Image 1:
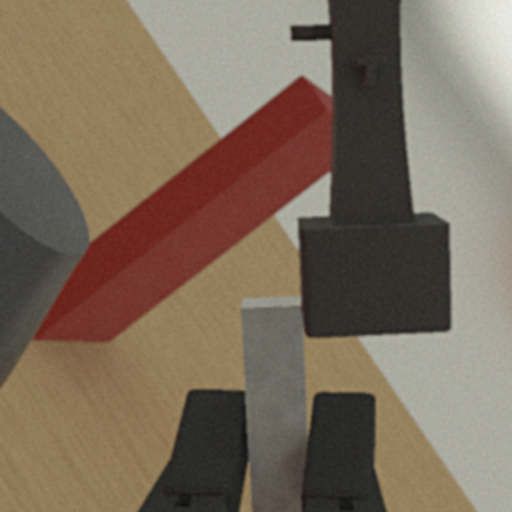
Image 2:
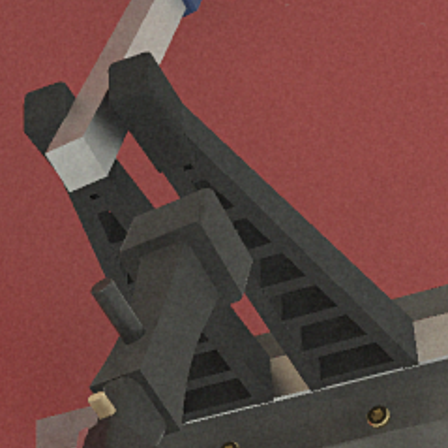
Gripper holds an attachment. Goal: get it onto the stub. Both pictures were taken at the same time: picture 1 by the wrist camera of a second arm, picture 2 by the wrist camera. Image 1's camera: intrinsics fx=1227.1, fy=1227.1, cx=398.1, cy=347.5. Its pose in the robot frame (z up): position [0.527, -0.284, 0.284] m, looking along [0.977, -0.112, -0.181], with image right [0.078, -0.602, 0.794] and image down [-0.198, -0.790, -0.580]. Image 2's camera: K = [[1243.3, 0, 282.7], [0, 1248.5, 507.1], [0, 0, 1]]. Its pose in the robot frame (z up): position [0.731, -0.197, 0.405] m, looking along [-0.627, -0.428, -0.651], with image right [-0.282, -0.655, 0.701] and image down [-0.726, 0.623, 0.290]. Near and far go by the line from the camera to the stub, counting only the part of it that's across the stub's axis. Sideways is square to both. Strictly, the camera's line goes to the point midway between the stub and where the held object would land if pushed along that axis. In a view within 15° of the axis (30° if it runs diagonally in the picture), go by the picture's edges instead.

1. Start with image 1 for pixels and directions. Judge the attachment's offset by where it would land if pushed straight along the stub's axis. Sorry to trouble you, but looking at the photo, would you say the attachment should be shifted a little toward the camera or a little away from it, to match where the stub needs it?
away

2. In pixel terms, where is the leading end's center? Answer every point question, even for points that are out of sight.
(373, 323)

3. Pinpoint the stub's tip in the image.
(271, 302)

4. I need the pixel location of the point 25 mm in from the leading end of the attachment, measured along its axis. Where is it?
(365, 64)

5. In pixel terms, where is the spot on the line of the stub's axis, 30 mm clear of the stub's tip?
(258, 26)

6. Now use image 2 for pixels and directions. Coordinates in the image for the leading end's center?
(193, 240)

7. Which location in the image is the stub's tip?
(76, 164)

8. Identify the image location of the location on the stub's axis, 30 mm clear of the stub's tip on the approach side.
(18, 275)

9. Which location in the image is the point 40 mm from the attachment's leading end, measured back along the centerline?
(137, 402)

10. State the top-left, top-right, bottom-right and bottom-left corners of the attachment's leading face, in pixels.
(130, 218), (210, 184), (254, 261), (176, 291)

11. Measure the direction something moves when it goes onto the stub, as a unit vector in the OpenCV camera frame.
[0.13, -0.68, 0.73]

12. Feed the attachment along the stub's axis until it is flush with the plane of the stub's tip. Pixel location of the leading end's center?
(193, 239)

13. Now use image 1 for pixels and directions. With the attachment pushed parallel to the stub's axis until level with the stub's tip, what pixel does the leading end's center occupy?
(373, 325)
